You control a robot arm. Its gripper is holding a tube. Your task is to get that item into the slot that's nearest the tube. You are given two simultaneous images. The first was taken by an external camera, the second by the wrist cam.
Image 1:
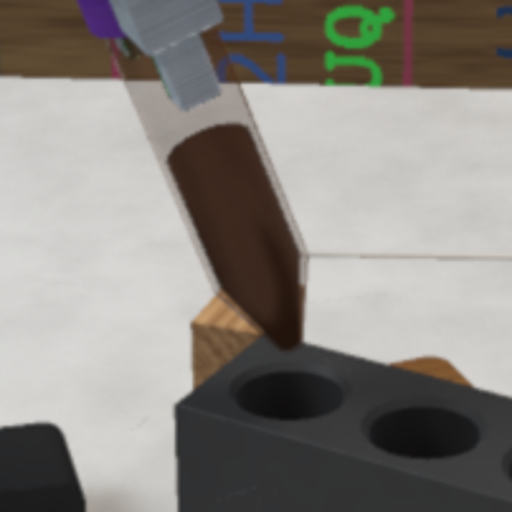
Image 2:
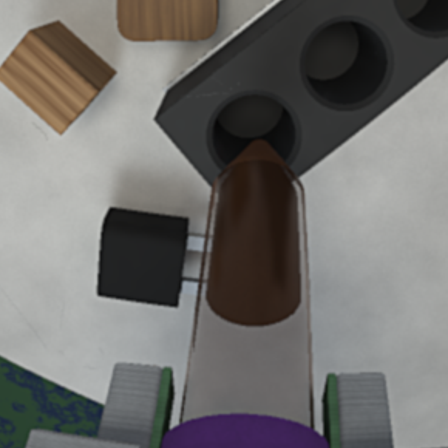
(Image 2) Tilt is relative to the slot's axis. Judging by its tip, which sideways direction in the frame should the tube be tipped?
Left
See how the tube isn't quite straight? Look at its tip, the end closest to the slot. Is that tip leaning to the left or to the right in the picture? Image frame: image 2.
Right
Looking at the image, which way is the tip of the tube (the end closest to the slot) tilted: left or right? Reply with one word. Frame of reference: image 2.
right
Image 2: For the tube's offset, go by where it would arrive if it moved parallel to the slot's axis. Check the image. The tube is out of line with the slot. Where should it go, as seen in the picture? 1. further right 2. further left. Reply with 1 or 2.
2
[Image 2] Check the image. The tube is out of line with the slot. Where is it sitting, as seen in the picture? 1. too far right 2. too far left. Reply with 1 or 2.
1
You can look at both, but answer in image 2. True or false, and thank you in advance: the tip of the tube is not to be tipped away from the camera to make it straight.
False
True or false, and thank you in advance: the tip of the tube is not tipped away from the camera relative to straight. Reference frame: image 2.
True
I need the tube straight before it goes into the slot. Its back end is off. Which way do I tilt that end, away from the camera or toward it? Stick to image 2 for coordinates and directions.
Toward the camera.
